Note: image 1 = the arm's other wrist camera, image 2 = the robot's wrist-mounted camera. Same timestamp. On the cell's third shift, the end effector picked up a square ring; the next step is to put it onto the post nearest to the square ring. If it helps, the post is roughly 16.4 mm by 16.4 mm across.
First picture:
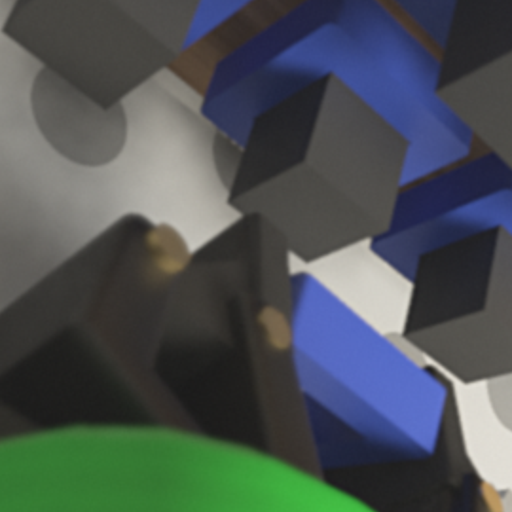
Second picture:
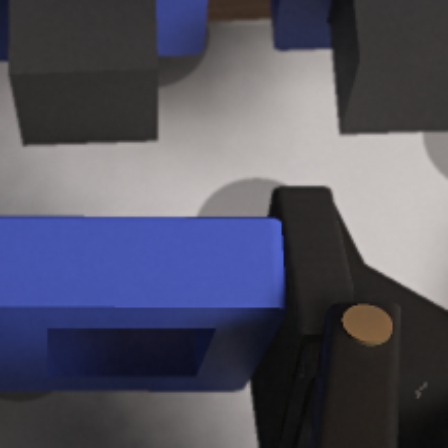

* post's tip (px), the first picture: (305, 216)
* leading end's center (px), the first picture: (295, 352)
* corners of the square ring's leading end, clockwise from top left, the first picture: (147, 314), (306, 267), (450, 391), (287, 416)
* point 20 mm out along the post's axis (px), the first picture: (271, 336)
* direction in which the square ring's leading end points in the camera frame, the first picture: [0.28, -0.86, 0.42]
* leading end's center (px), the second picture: (124, 269)
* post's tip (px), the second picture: (86, 109)
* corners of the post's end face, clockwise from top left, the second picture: (8, 74), (158, 68), (157, 141), (22, 146)
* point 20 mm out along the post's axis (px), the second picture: (88, 270)
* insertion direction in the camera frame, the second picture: [0.00, -0.93, 0.36]
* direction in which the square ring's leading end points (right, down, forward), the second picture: [0.00, -0.94, 0.33]
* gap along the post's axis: 20 mm
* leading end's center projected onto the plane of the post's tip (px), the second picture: (121, 104)
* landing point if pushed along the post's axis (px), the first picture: (329, 230)
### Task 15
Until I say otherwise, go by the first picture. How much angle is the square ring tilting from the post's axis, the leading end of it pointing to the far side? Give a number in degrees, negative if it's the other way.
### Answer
-1
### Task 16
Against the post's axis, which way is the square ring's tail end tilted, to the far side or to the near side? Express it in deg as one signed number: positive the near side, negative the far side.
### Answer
-1
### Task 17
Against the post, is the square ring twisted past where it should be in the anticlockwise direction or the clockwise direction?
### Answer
clockwise
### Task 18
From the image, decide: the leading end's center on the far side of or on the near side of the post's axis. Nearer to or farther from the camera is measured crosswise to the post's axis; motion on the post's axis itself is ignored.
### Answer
far side
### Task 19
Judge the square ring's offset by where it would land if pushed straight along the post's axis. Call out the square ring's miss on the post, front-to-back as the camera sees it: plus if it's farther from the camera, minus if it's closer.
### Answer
+2 mm
